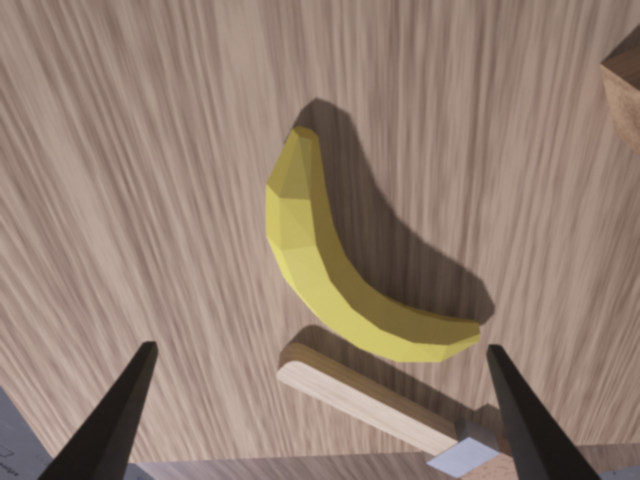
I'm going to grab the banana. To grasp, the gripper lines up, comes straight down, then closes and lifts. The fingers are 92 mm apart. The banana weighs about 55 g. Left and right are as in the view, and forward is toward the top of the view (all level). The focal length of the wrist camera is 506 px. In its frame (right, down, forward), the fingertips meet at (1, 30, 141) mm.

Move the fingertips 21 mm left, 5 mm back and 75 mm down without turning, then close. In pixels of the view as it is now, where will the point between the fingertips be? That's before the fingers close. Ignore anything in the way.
(271, 214)

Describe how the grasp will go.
It's held firmly, and lifts cleanly.

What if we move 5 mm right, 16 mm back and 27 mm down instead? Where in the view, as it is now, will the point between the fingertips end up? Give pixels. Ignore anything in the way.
(336, 320)

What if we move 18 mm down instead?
(322, 303)
